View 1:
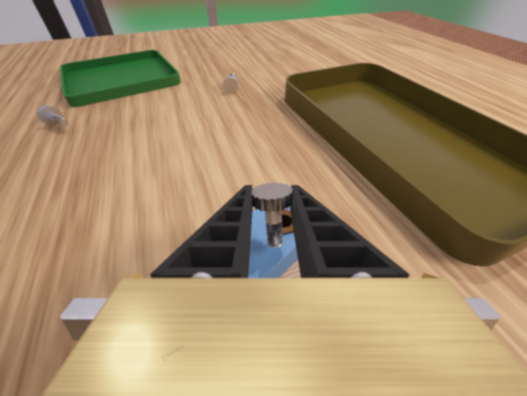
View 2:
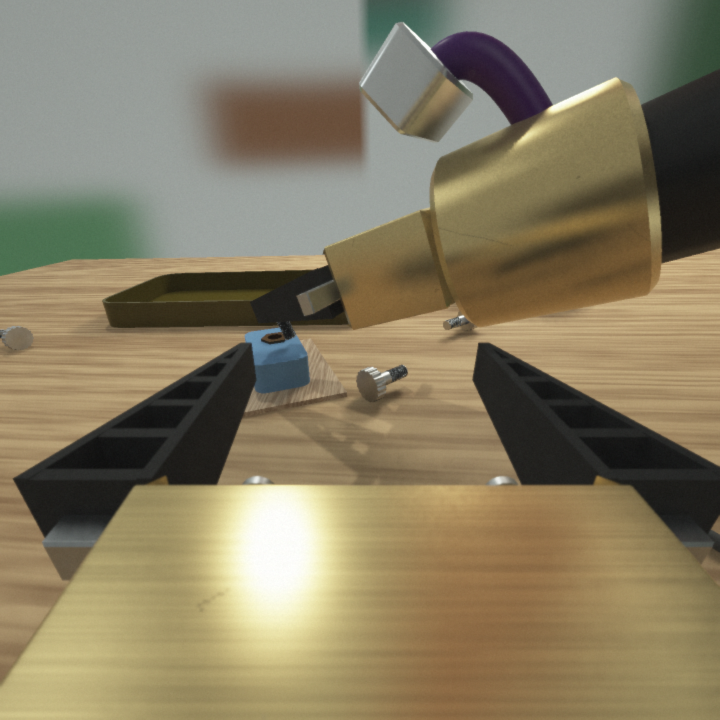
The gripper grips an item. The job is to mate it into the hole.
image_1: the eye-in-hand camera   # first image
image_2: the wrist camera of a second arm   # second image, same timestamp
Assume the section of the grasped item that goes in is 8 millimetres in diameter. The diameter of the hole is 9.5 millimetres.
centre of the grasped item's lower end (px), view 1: (274, 243)
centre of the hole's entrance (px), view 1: (284, 220)
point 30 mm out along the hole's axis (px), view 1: (287, 181)
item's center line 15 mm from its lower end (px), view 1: (273, 217)
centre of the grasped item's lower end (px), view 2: (291, 337)
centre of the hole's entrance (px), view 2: (274, 336)
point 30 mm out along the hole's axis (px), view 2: (269, 291)
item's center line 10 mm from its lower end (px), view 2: (283, 323)
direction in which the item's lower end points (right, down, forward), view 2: [0.39, 0.87, 0.30]
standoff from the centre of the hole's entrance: 3.8 mm
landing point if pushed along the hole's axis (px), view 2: (291, 343)
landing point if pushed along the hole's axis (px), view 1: (274, 247)

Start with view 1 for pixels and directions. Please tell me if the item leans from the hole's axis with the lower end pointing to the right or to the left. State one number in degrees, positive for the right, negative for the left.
6

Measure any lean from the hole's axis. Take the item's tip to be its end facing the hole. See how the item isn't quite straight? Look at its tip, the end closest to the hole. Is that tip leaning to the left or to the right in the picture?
Right

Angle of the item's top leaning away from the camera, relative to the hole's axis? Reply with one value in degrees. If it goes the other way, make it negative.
21

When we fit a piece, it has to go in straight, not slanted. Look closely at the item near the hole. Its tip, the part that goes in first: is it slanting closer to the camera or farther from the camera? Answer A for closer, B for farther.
A

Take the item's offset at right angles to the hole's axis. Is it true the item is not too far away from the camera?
Yes

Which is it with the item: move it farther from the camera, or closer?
Move it farther from the camera, 17.9 mm.

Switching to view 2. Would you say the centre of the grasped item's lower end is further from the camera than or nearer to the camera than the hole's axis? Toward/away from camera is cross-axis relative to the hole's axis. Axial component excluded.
nearer

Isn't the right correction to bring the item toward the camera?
No
